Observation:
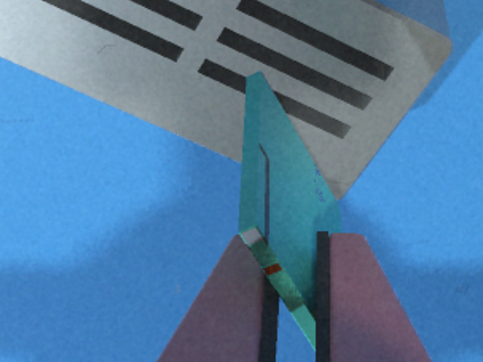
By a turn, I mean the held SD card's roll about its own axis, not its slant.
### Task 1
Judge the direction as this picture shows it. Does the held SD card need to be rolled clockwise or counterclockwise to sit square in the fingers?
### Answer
Clockwise
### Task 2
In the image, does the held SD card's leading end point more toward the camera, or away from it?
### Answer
Away
